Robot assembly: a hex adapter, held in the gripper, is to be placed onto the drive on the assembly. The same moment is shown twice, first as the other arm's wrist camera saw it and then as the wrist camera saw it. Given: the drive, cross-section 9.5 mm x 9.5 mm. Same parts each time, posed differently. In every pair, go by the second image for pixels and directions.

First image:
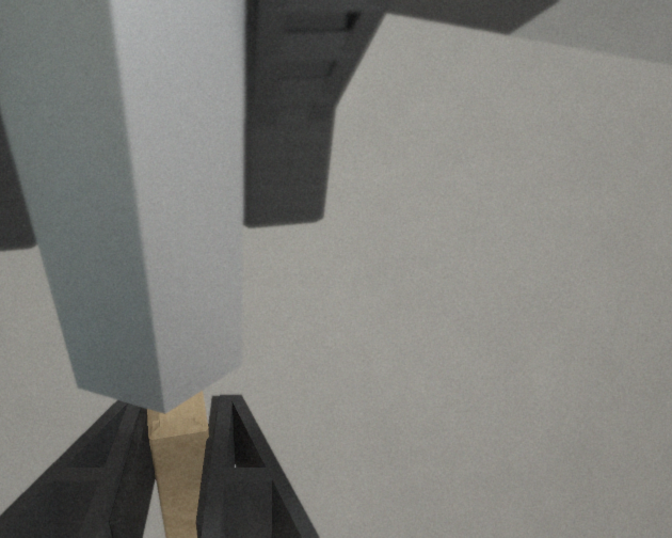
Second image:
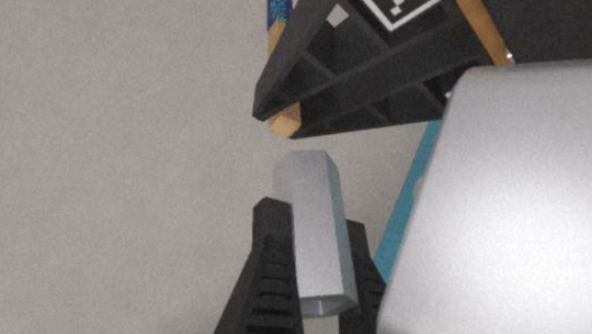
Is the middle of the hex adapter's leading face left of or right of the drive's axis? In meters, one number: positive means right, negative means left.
0.0065

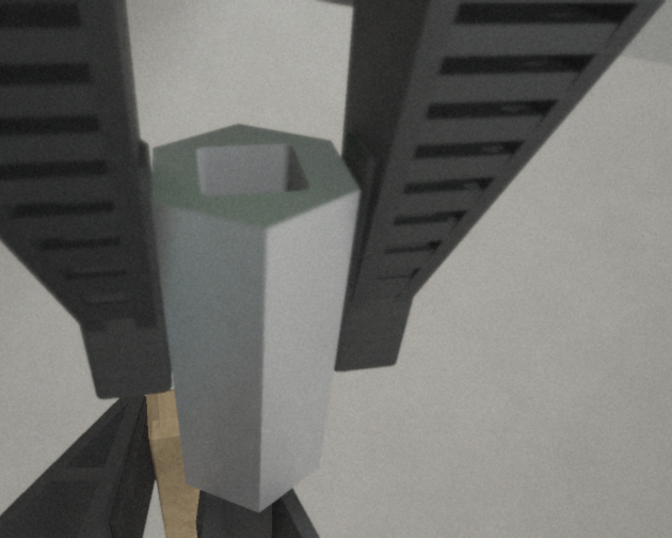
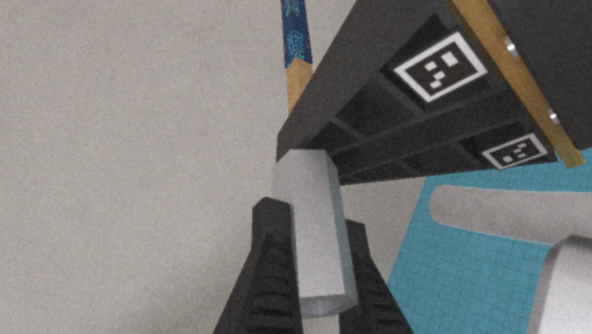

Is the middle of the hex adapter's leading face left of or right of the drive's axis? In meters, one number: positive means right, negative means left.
-0.0013

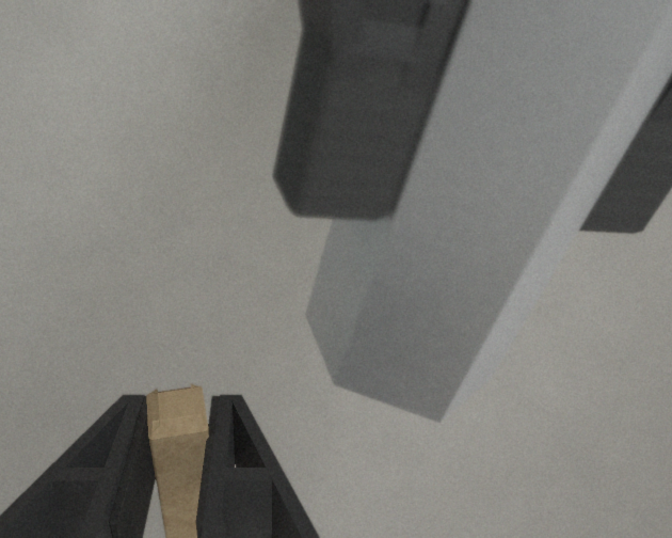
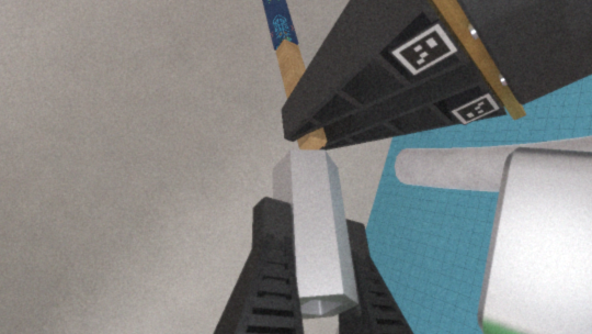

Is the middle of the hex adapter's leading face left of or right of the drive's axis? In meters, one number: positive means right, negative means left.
-0.0049

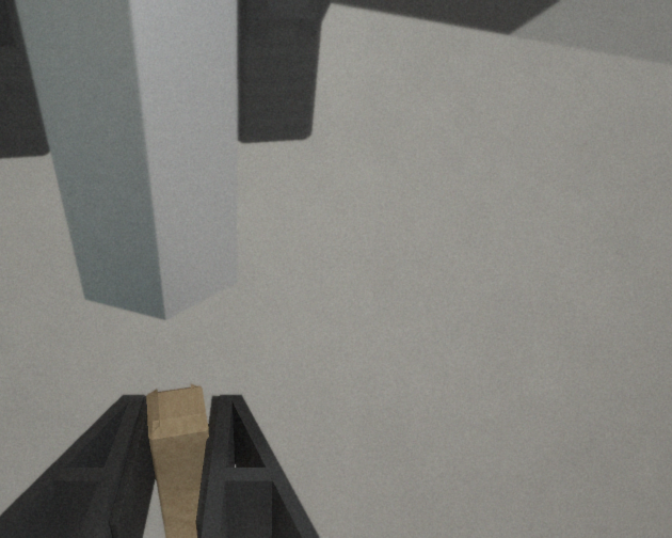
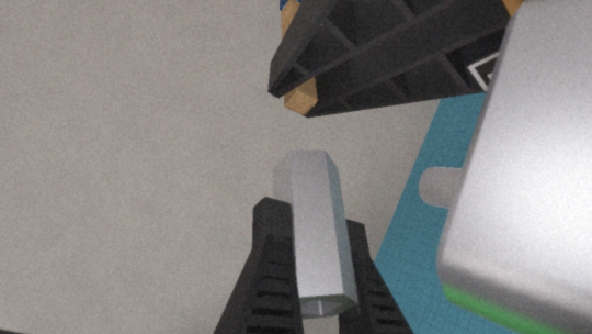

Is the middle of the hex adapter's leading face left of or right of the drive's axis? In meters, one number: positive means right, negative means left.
0.0000

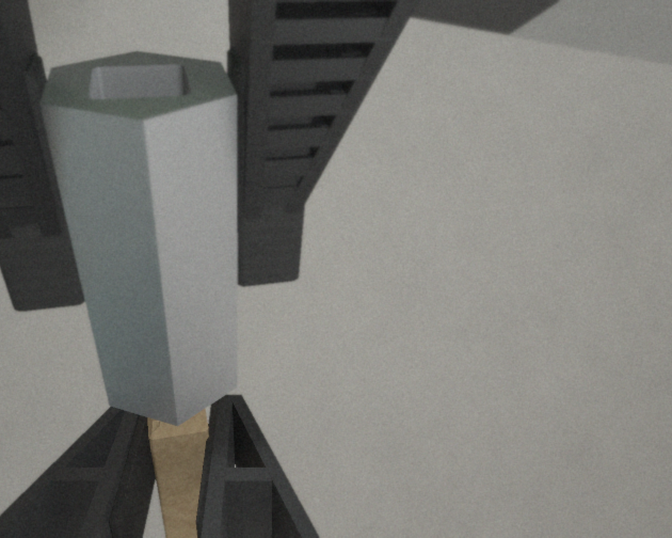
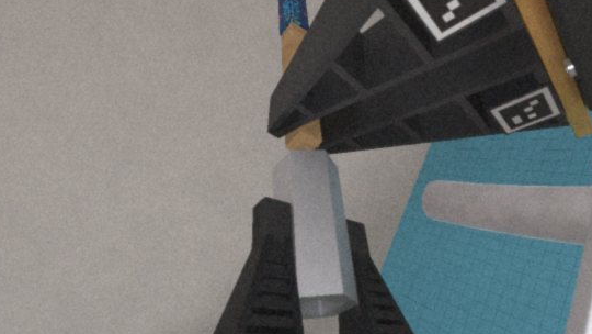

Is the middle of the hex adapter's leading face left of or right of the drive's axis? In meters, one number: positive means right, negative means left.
0.0000
